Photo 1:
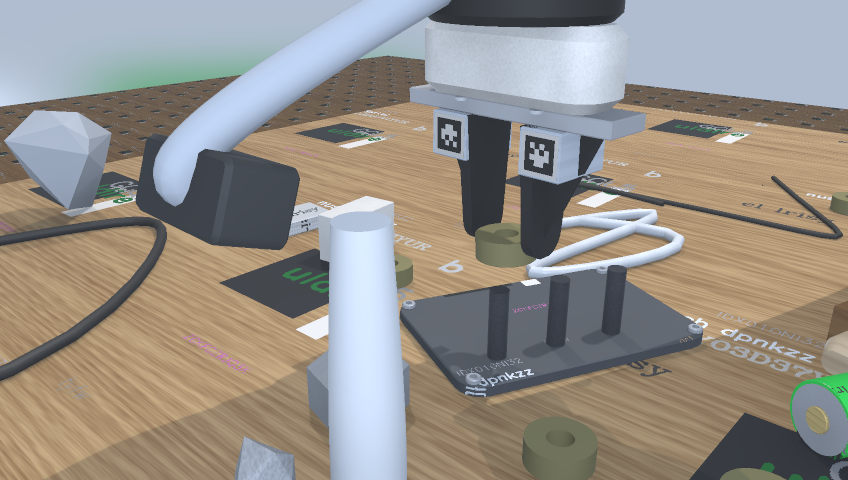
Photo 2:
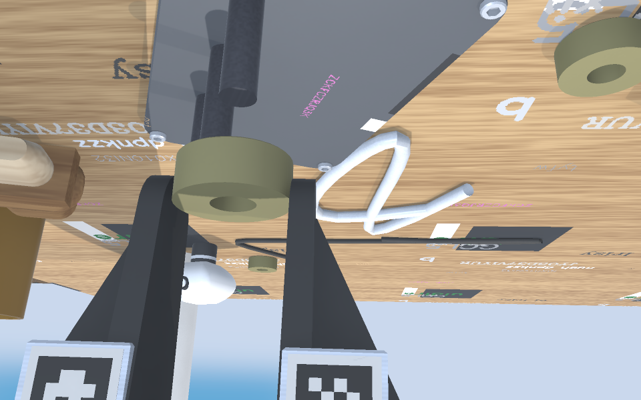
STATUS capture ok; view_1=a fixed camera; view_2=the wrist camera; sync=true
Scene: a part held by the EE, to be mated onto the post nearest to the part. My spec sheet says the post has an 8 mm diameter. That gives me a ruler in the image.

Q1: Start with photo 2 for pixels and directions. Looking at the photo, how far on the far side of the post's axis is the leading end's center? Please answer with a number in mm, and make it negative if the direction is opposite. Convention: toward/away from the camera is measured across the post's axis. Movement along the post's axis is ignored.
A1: 3
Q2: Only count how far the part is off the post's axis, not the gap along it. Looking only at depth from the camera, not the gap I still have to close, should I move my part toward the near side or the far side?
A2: Toward the near side.
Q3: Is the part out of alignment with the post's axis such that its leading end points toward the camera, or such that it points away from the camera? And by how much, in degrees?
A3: away, 1 degree
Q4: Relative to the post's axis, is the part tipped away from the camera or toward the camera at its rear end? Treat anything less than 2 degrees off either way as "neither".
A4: neither
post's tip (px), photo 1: (499, 289)
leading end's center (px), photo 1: (506, 256)
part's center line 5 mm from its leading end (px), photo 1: (506, 243)
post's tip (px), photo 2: (237, 97)
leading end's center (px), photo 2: (235, 161)
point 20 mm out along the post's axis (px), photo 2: (229, 187)
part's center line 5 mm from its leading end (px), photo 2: (234, 184)
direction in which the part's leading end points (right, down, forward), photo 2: [0.00, -0.94, 0.34]
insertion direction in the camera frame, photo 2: [0.03, -0.94, 0.33]
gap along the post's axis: 13 mm
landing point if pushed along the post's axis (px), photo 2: (241, 105)
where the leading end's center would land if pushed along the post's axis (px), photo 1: (504, 287)
